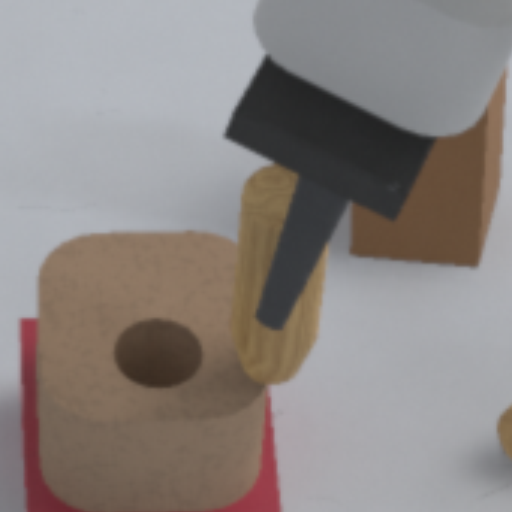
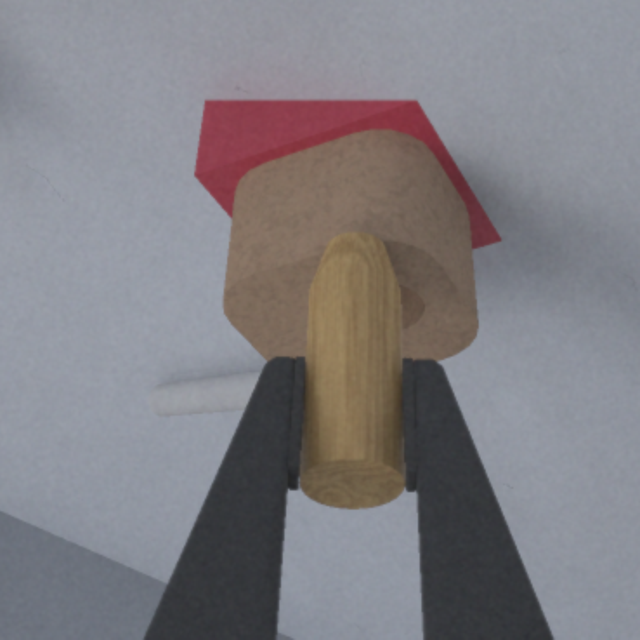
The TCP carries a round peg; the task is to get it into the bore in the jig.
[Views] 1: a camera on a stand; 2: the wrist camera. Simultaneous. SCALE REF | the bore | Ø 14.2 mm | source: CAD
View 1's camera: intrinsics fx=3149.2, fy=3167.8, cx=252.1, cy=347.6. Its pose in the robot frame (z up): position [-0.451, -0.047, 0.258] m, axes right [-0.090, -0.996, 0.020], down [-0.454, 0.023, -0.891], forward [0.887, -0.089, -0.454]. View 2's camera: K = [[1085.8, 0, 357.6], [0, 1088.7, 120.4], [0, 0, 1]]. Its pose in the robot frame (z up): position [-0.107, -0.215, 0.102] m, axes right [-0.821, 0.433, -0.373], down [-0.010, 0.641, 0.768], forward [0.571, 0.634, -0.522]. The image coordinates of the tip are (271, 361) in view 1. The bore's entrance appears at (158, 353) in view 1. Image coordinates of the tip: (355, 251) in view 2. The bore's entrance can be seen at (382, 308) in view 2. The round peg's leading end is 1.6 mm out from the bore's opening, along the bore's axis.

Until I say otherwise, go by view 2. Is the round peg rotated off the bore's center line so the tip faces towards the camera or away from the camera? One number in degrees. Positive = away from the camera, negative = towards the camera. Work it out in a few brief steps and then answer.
If it were straight, the round peg would be seen about 52° from end-on
It's seen about 51° from end-on
Its tail end leans 52 - 51 = 1° towards the camera, so its tip points away from the camera
Final answer: 1
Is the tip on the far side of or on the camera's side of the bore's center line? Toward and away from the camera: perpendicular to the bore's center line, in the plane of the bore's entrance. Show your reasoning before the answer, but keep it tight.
View 2: tip at (355, 251), bore at (382, 308)
View 1: tip at (271, 361), bore at (158, 353)
Let g be the gap along the axis, d the offset away from view 2's camera, and s the offset to the right in view 2
s ≈ -4.4 mm
In view 2 it looks -8.9 mm out along the axis: 0.82 g + 0.58 d + 0.01 s = -8.9
In view 1 it looks 17.9 mm across the axis (right is positive): -0.94 d - 0.34 s = 17.9
Solving: g = 1.5 mm, d = -17.5 mm
Final answer: camera's side
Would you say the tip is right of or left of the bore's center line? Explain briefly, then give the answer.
Tip at (355, 251), bore at (382, 308)
Gap along the axis ≈ 1.6 mm
Pushed straight in, it lands at (355, 243)
Its miss has a component of 26.7 px left
Scale that way ≈ 6.12 px/mm
Offset = 26.7 / 6.12 = 4.4 mm
Final answer: left
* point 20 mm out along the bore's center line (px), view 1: (162, 271)
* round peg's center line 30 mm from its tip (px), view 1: (283, 236)
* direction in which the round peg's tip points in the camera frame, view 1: [-0.06, 0.63, 0.77]
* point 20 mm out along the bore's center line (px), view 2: (384, 414)
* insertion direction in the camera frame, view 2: [0.00, -0.70, 0.71]
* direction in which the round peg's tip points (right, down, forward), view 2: [0.01, -0.70, 0.71]
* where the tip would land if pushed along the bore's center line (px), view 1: (270, 367)
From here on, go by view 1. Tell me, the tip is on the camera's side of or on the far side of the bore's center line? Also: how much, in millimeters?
camera's side, 1.3 mm
